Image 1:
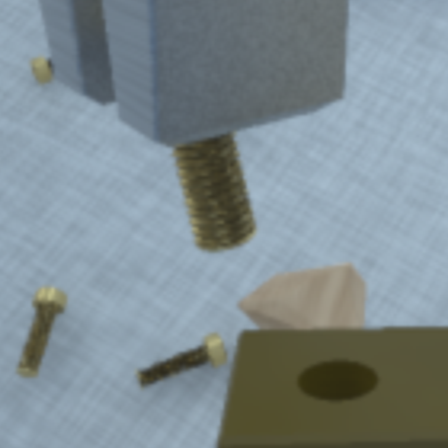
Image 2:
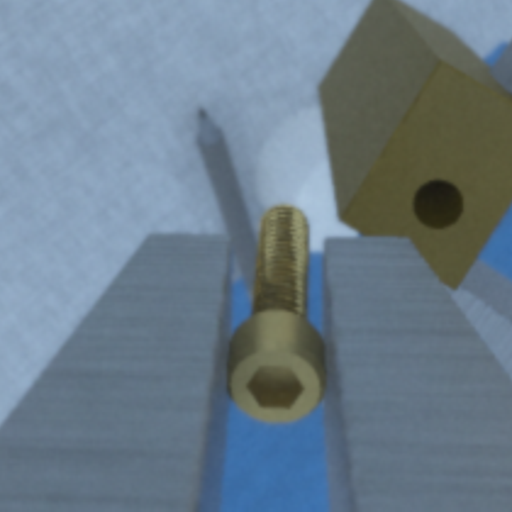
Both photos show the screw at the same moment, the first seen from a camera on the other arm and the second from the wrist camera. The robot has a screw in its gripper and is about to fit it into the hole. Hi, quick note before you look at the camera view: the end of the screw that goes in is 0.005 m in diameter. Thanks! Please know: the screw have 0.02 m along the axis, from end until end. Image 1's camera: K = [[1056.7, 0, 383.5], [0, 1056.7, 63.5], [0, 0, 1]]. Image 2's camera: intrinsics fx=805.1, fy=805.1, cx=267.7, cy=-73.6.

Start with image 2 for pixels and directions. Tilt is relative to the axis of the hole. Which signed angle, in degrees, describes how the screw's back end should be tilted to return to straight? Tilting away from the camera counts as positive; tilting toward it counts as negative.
-10.2°

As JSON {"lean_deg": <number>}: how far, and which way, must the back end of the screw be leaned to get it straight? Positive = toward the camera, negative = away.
{"lean_deg": 10.2}

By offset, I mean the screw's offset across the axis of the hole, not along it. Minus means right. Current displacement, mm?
15.7 mm

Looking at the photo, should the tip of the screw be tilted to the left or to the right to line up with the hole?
To the left.
